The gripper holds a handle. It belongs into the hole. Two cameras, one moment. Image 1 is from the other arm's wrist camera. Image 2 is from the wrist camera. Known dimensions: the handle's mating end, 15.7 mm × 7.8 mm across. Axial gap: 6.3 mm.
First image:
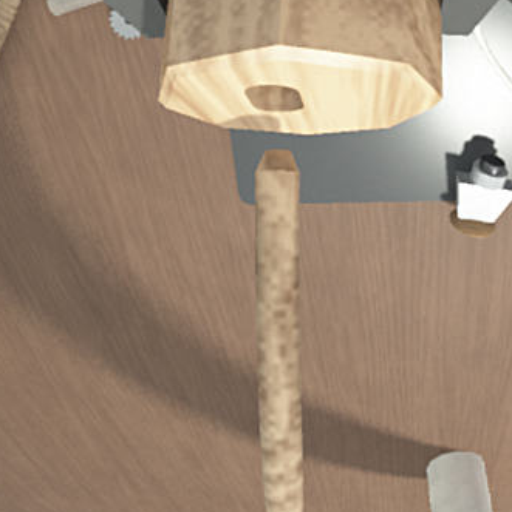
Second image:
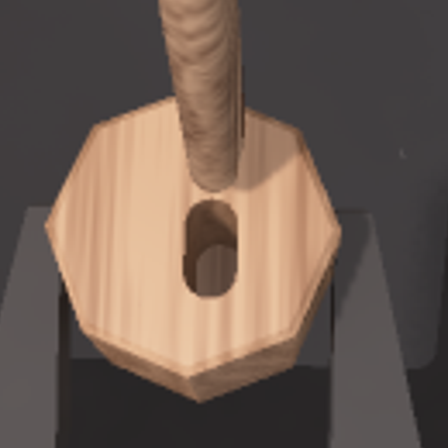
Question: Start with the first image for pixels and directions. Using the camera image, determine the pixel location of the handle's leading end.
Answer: (278, 152)
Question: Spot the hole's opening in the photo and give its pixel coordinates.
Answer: (275, 99)
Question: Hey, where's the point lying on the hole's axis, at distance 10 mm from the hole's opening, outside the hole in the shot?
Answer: (272, 159)
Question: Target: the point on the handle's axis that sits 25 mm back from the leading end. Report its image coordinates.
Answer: (278, 287)
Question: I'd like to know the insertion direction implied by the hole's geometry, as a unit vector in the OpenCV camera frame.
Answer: [0.01, -1.00, 0.04]
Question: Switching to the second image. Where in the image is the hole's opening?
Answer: (210, 248)
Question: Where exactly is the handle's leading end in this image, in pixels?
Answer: (218, 155)
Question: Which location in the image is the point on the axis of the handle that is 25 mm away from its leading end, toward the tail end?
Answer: (211, 93)
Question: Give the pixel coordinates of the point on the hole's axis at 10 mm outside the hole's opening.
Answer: (207, 234)
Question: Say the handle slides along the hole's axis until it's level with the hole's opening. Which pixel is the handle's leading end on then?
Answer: (220, 165)
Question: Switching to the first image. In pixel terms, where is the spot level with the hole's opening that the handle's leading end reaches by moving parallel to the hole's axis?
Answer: (279, 119)
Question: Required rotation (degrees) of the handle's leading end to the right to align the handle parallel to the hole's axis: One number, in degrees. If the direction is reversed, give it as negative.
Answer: 1
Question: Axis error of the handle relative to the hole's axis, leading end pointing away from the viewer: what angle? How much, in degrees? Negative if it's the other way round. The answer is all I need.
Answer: -4
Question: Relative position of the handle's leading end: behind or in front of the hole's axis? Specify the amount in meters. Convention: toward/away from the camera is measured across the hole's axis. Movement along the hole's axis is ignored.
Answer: behind, 0.0141 m
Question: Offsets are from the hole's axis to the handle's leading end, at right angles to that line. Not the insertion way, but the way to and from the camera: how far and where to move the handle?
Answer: 14.1 mm closer to the camera
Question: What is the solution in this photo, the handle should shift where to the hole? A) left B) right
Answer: A
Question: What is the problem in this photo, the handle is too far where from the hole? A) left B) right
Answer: B
